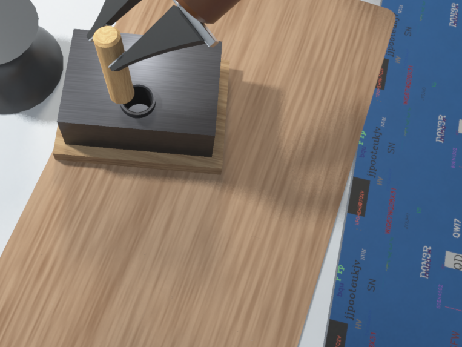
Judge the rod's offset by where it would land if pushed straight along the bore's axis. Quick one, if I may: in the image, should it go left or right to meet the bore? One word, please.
right
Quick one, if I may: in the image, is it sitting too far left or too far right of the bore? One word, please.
left
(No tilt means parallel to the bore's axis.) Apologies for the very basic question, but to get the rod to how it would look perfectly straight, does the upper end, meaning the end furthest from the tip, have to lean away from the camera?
No
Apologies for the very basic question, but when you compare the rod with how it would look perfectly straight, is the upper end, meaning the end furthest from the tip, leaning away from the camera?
Yes
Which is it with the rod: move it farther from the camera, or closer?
Move it farther from the camera, 3.7 mm.
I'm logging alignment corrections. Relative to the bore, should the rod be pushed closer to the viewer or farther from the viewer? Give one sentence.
It should be pushed farther from the viewer.
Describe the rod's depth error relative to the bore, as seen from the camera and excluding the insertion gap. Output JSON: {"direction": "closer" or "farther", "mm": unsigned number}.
{"direction": "closer", "mm": 3.7}
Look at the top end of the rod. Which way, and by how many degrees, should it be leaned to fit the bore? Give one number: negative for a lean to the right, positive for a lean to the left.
-4°
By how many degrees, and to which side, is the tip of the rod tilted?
4° to the right
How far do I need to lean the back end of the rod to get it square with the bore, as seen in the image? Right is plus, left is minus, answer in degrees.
4°
